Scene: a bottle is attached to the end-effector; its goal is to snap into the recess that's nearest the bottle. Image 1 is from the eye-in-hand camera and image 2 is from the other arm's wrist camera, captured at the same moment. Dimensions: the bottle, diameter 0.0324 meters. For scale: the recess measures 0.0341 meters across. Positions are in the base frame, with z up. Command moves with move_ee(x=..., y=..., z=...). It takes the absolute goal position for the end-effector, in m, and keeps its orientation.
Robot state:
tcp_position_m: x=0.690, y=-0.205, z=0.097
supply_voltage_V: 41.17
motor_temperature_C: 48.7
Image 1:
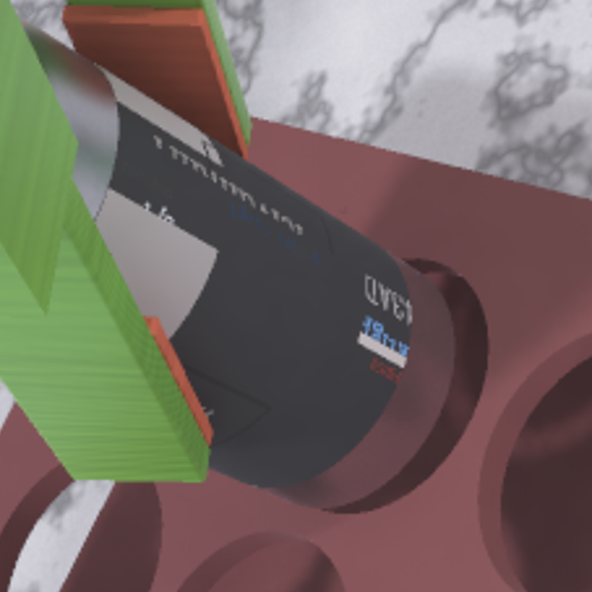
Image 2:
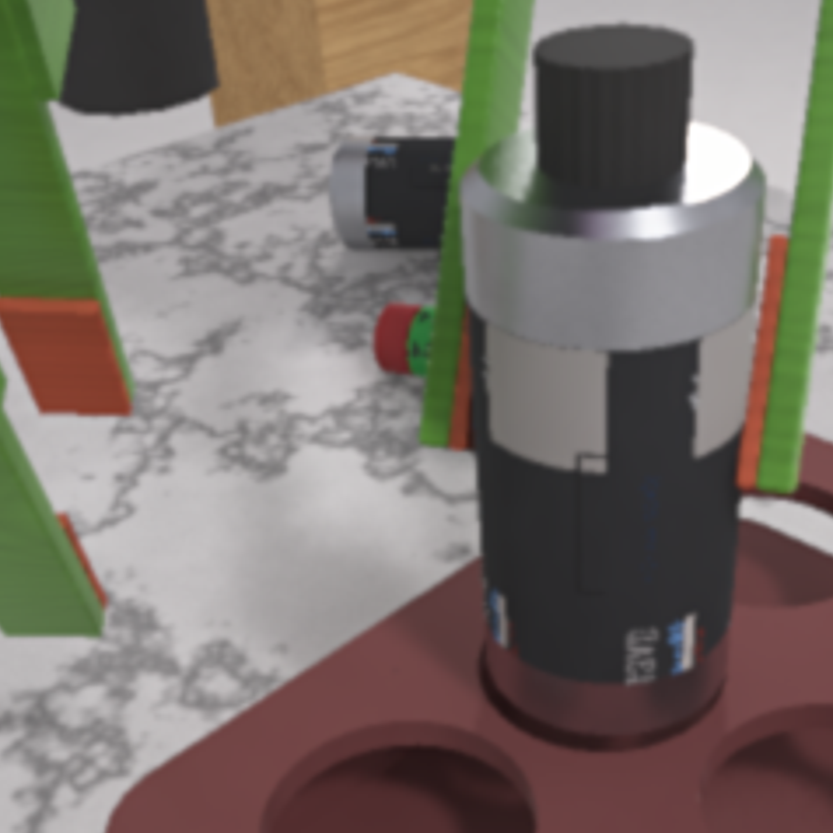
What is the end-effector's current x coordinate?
0.690 m
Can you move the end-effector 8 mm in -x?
move_ee(x=0.682, y=-0.205, z=0.097)
